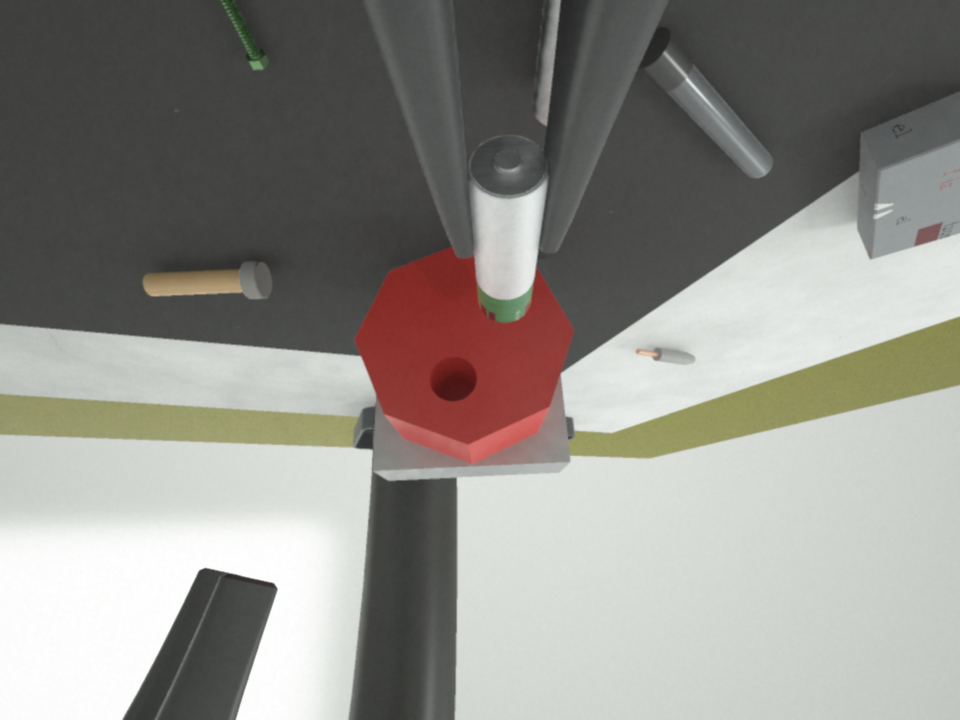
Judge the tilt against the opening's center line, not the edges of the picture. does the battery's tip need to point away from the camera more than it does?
no

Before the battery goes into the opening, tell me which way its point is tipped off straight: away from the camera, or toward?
Away

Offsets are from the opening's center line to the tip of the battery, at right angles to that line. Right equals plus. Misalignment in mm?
16.7 mm

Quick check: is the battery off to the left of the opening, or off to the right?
It's off to the right.

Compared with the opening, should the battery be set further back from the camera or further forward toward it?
Further forward

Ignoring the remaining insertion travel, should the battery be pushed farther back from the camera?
No.
